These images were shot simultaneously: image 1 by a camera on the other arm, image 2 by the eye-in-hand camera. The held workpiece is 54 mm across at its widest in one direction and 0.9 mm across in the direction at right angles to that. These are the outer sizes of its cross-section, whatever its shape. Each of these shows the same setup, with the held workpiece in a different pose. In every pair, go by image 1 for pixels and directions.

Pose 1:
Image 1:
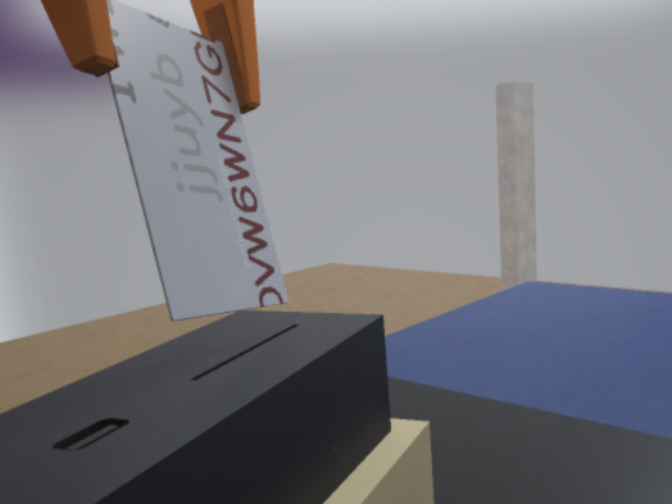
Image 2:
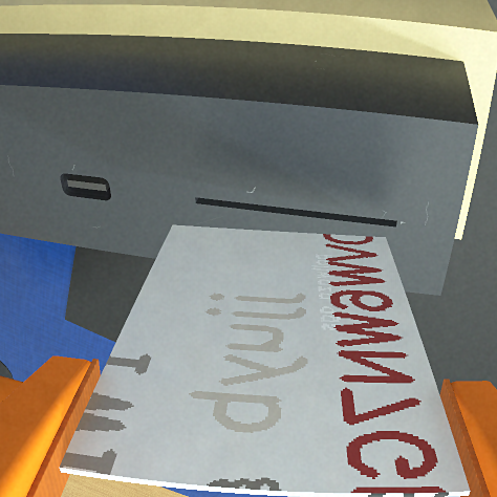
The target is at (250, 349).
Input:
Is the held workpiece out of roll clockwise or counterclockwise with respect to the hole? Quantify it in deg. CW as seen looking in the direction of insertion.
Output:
1° clockwise

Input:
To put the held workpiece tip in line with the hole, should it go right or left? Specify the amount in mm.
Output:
3 mm right
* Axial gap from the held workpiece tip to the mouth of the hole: 12 mm

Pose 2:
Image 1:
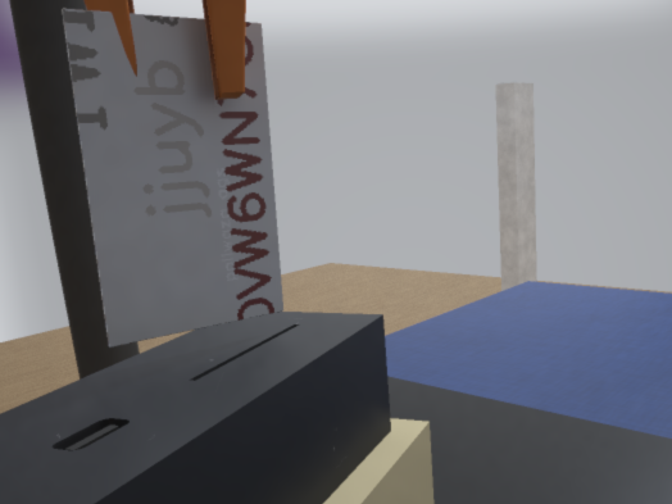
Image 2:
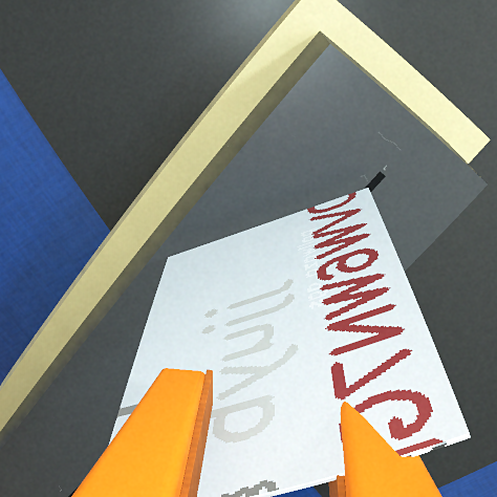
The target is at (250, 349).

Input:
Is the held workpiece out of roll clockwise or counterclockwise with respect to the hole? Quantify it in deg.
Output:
30° clockwise

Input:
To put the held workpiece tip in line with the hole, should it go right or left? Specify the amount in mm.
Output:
13 mm right
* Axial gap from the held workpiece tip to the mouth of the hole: 6 mm

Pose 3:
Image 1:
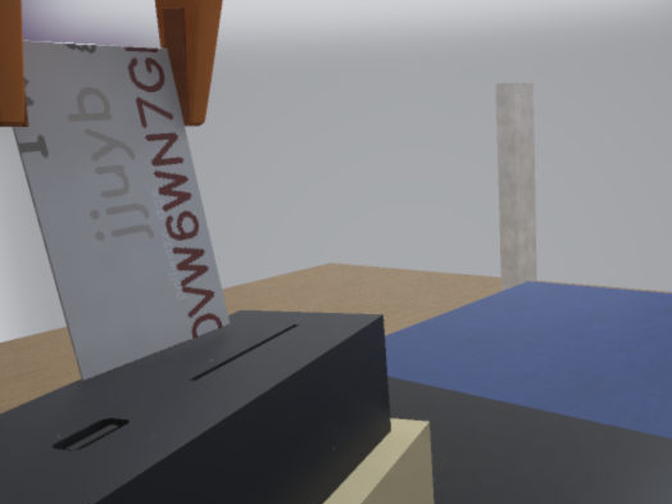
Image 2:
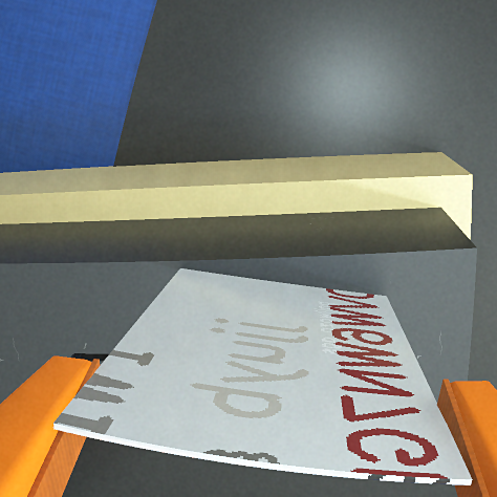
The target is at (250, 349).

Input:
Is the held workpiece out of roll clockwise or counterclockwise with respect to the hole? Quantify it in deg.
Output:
10° clockwise

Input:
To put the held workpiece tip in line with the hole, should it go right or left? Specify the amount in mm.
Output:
24 mm right
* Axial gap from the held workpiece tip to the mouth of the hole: 1 mm

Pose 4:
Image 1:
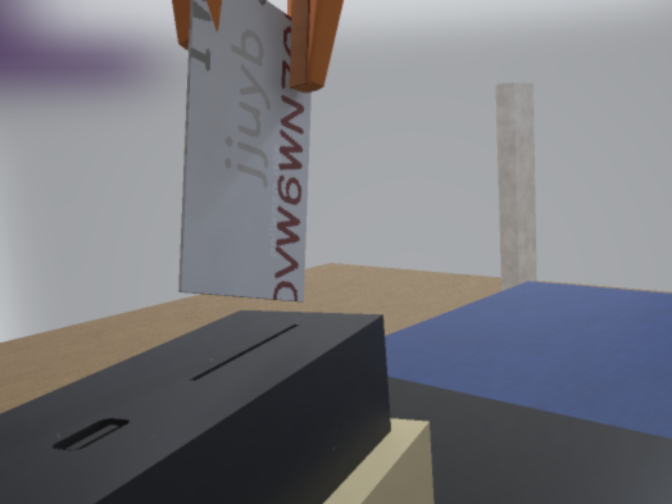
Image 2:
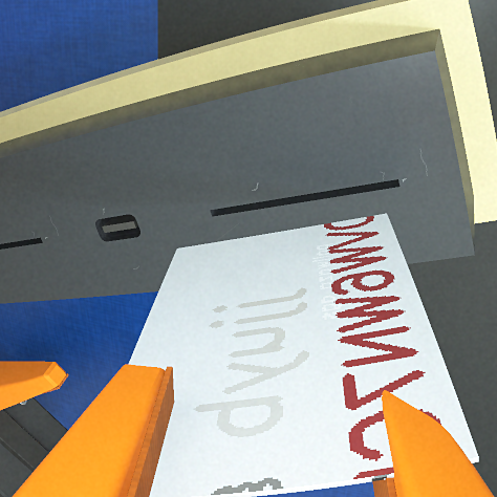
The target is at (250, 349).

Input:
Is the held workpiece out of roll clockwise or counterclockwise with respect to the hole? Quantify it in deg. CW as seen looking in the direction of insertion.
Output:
5° clockwise

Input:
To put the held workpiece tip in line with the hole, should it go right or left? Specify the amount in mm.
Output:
1 mm left
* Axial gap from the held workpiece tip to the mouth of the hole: 16 mm

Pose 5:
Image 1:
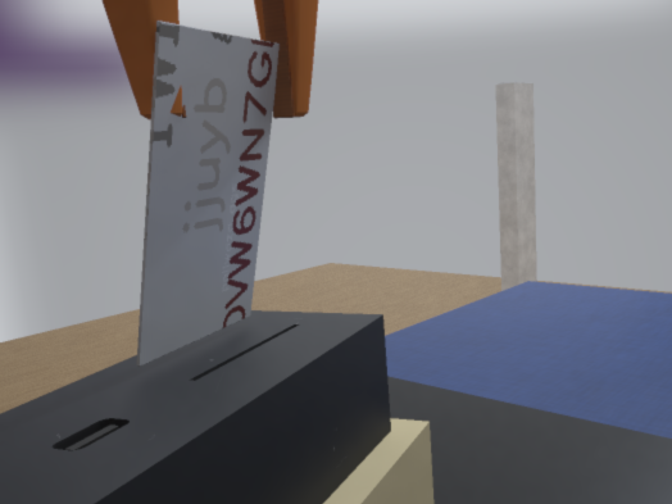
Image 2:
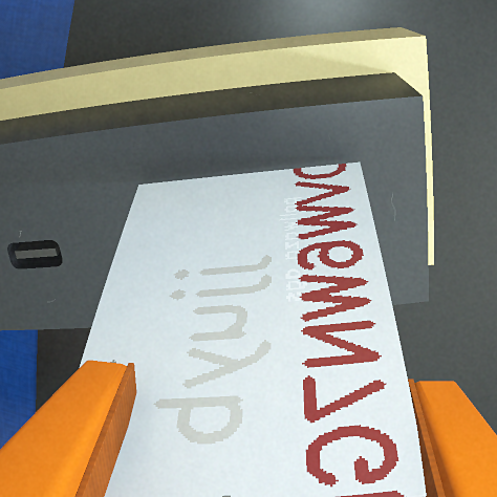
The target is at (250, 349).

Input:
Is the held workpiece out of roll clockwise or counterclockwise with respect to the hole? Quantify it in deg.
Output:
0°

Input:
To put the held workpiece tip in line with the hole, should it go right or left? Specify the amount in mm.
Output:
14 mm right
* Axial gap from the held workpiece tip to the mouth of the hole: 3 mm

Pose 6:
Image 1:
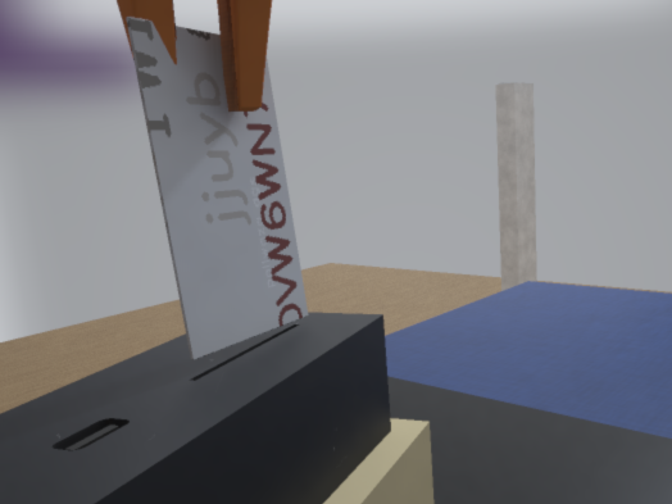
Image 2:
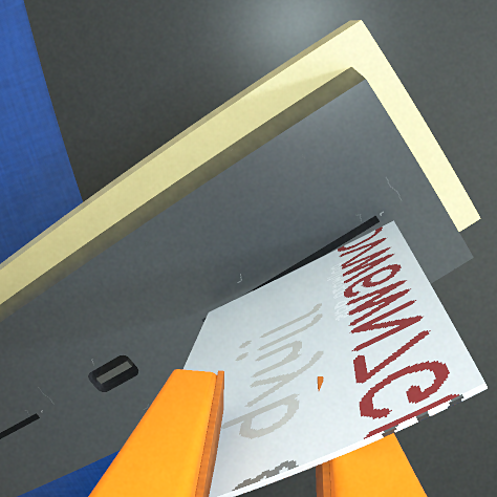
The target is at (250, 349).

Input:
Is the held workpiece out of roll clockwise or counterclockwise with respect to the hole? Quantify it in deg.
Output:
5° clockwise

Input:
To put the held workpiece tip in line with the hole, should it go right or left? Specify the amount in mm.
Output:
2 mm left
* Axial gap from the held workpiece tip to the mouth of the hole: 3 mm
